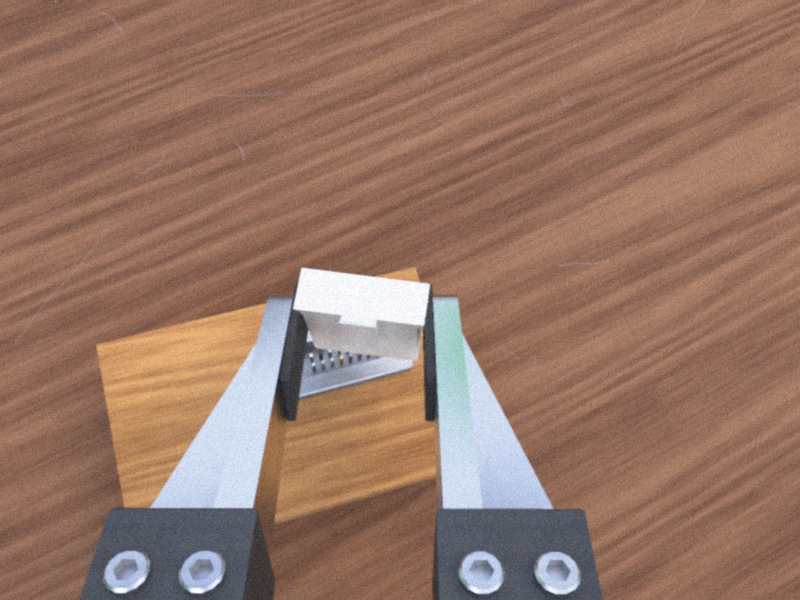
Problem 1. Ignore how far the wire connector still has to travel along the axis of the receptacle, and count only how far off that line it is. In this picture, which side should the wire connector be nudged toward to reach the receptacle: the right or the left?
It should be nudged toward the left.

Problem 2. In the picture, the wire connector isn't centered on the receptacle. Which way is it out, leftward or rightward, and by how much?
Rightward, 4.1 mm

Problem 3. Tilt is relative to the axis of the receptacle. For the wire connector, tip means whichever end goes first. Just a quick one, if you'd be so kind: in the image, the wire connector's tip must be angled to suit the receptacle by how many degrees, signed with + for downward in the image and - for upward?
-4°

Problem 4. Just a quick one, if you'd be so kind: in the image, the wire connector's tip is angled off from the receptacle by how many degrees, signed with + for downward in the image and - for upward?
+4°

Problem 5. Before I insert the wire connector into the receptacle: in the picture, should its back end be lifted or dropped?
Dropped

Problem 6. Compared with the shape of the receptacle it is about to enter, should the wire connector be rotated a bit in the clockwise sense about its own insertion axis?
No

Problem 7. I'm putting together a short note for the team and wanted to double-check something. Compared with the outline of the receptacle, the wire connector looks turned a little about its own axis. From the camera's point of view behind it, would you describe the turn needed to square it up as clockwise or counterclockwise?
Counterclockwise

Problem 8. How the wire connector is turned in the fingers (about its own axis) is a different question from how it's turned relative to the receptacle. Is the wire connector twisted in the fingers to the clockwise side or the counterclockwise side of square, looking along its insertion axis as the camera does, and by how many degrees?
the clockwise side, 8 degrees

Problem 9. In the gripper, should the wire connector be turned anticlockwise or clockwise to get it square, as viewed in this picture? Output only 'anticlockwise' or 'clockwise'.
anticlockwise

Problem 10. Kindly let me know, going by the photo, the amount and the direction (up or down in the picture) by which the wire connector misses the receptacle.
Down, 2.1 mm

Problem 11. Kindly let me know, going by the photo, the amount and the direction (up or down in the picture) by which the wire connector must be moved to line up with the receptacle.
Up, 2.1 mm

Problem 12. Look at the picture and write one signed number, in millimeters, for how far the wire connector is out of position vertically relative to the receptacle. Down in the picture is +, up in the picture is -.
+2.1 mm

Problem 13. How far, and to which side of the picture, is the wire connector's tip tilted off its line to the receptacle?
5° to the right

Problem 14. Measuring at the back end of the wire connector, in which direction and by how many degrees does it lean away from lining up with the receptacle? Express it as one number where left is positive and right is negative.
+5°

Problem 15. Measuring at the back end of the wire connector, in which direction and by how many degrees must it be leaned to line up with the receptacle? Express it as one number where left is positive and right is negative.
-5°
